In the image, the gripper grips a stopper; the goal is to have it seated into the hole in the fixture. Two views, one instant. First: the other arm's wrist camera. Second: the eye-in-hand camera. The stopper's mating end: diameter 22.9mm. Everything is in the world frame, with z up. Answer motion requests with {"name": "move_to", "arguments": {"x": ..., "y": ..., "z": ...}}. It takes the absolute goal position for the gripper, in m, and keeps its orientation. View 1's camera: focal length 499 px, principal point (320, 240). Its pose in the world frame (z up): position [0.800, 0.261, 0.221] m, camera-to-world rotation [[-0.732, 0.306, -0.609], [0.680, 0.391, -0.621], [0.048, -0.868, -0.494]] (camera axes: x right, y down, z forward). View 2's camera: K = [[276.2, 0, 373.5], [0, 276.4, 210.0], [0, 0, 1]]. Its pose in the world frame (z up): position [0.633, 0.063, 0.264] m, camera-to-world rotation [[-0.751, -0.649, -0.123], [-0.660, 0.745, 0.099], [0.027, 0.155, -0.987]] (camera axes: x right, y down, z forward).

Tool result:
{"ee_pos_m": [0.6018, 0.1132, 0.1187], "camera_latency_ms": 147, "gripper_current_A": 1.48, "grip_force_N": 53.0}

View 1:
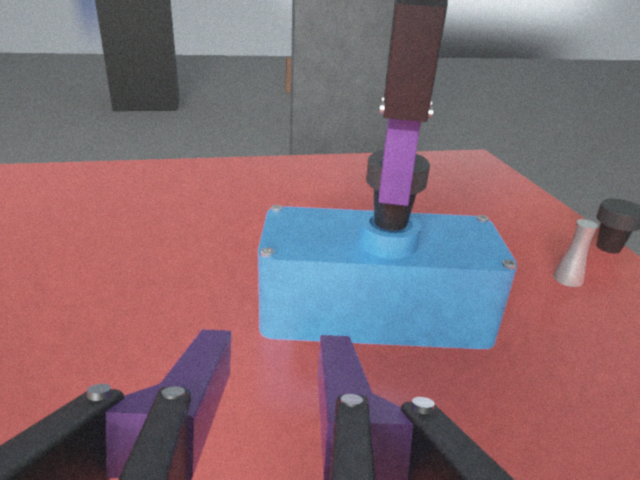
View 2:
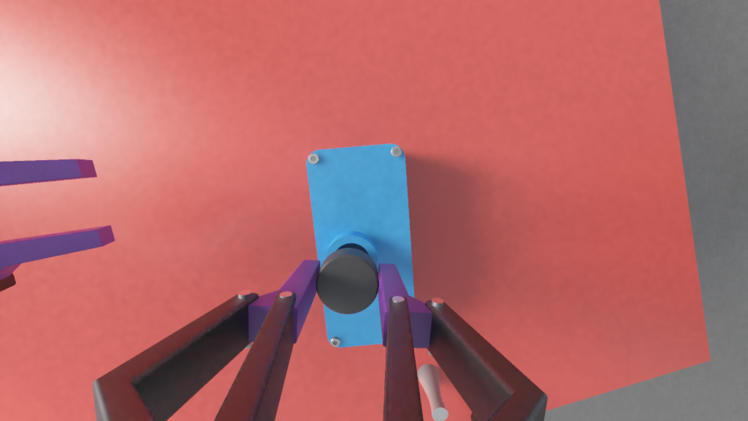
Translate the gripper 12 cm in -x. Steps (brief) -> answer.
Now at [0.6018, 0.1132, 0.1187]
Move by [-0.1200, 0.0000, 0.0000]
x: 0.6018 - 0.1200 = 0.4818
y: 0.1132 + 0.0000 = 0.1132
z: 0.1187 + 0.0000 = 0.1187
Final answer: {"name": "move_to", "arguments": {"x": 0.4818, "y": 0.1132, "z": 0.1187}}
